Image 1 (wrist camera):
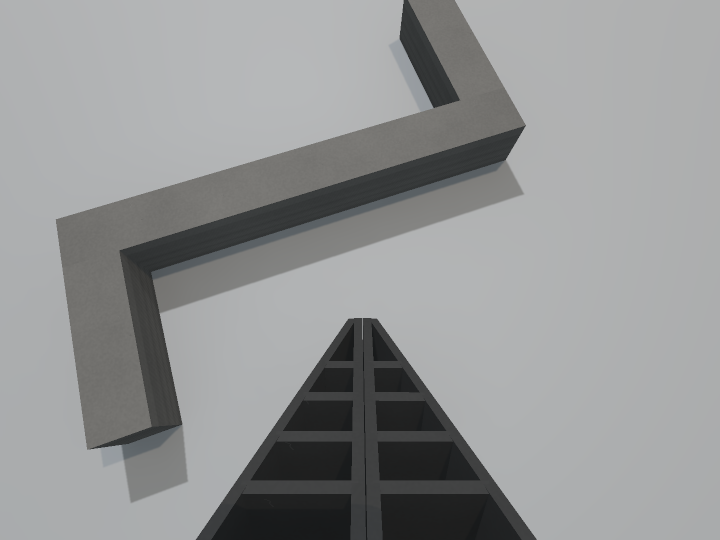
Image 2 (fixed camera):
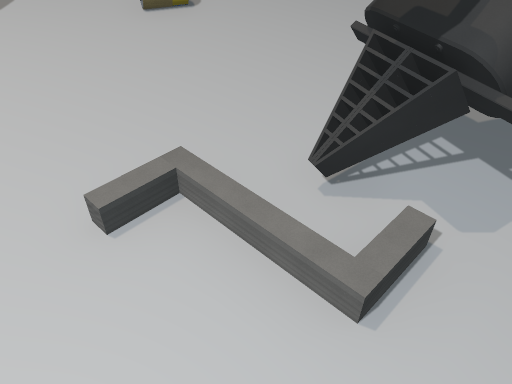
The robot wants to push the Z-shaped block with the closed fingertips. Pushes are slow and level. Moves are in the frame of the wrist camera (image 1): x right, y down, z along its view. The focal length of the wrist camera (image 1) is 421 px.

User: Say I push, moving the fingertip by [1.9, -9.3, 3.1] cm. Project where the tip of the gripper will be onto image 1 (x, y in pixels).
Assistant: [412, 72]

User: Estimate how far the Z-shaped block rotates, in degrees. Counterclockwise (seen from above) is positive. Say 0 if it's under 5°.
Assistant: 21
